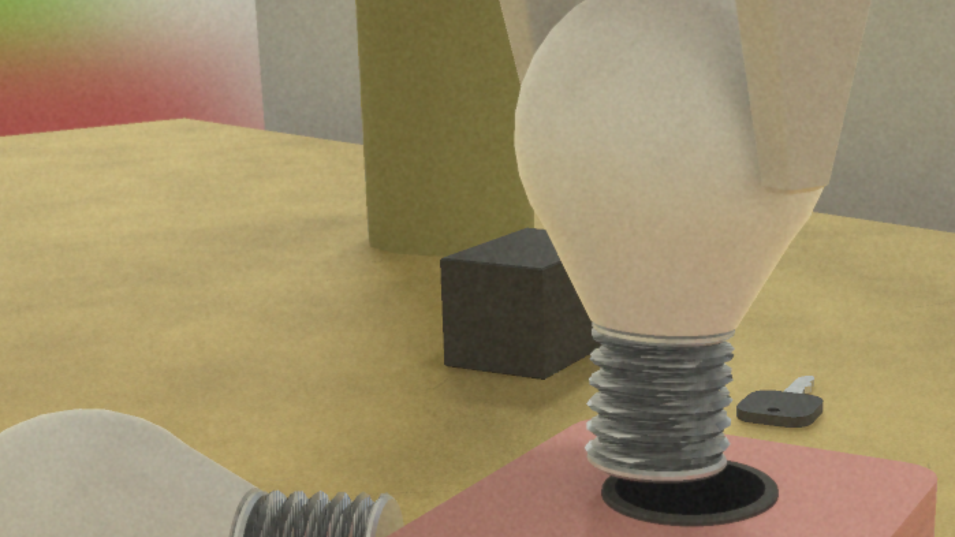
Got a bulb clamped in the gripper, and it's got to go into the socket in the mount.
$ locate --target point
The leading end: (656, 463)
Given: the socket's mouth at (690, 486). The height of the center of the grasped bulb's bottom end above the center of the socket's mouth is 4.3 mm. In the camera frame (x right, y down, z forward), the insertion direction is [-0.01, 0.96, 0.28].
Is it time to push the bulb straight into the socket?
No. Swing the bulb's rear end 2.7 deg left and 3.6 deg towards the camera, pivoting on its leading end. Move the bulb 6.0 mm right. Then guide it straight in.
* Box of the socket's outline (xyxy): [615, 460, 765, 514]
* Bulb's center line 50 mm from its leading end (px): (671, 183)
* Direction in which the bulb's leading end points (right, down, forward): [-0.05, 0.97, 0.22]
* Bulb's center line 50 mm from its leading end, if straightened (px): (656, 185)
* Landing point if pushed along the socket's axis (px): (656, 485)
